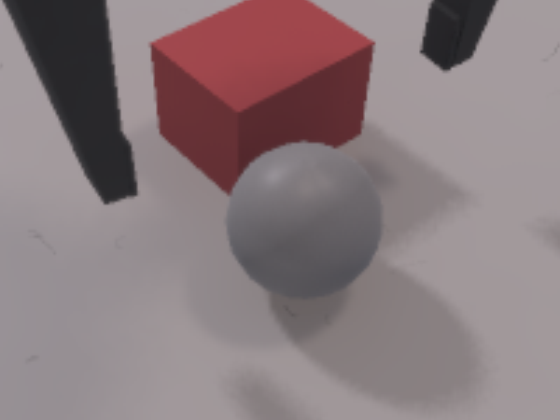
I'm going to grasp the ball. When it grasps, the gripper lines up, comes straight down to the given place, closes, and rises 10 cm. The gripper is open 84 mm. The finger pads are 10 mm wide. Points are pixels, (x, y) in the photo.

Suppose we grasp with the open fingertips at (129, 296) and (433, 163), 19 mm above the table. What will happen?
It's held firmly, and lifts cleanly.
